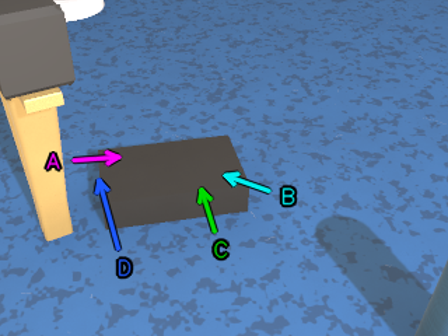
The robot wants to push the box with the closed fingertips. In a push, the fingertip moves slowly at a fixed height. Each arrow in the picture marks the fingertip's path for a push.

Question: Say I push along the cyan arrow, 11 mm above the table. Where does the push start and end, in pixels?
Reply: From [268, 190] to [225, 175]

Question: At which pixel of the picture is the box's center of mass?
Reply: [170, 179]

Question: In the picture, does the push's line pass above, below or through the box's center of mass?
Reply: Above it

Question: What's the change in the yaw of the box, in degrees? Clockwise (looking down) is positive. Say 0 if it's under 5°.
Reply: -11
